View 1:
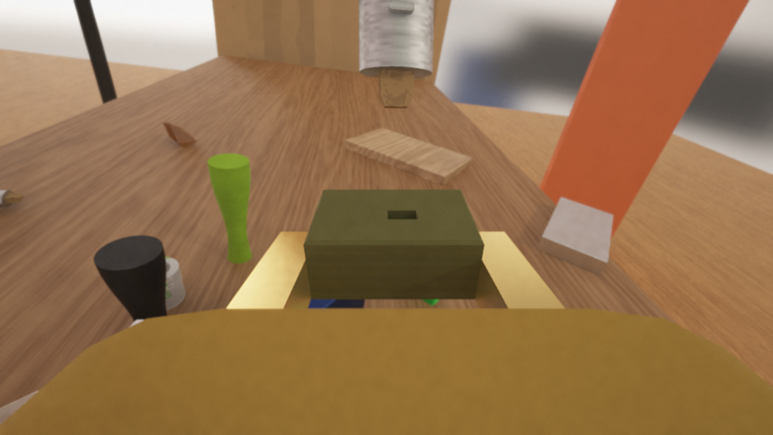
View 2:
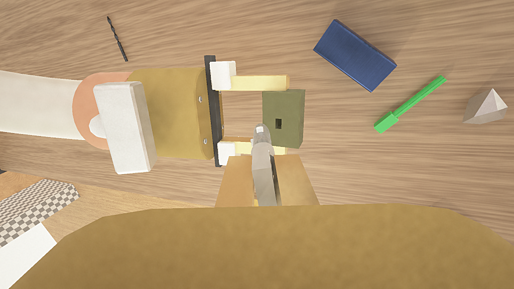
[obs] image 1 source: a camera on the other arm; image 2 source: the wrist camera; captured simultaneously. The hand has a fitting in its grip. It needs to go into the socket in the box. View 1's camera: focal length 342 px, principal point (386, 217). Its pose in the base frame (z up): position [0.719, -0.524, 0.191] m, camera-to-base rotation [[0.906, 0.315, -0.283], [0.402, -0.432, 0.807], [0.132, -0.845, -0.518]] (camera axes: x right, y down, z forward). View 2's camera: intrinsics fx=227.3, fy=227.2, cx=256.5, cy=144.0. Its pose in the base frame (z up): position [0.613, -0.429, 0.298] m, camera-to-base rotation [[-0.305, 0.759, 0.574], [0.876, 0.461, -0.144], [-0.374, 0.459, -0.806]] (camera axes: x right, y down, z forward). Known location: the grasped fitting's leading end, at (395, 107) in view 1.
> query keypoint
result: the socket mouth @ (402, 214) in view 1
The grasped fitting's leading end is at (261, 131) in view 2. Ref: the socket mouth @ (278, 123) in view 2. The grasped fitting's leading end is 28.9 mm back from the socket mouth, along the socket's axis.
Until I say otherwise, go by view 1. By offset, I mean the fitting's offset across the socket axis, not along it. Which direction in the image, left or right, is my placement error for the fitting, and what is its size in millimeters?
Left, 2.1 mm
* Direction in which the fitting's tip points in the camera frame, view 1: [0.00, 0.99, 0.16]
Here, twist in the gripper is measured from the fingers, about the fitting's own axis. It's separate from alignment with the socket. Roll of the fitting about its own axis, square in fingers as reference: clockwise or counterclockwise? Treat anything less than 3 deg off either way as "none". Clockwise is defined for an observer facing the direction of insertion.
Counterclockwise
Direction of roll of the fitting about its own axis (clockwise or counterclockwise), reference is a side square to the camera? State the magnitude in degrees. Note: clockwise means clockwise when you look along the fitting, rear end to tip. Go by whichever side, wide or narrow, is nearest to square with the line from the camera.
9 deg counterclockwise
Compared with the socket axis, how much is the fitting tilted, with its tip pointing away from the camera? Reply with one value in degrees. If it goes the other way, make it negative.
-21
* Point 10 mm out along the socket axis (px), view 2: (274, 127)
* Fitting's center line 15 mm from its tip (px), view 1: (396, 34)
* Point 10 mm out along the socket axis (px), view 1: (403, 180)
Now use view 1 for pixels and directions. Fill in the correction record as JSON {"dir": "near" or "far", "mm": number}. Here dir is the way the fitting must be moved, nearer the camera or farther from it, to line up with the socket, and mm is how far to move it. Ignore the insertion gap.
{"dir": "far", "mm": 3.1}
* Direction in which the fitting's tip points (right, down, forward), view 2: [0.00, -0.36, 0.93]
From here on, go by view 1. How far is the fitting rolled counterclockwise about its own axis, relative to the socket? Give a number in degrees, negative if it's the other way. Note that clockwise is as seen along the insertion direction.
8
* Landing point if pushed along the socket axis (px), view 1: (394, 220)
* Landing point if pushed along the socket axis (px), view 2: (274, 120)
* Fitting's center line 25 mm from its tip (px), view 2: (262, 145)
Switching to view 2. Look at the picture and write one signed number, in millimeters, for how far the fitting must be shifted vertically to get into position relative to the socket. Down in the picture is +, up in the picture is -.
+2.1 mm
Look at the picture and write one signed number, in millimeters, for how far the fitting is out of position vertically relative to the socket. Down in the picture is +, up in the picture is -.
-2.1 mm
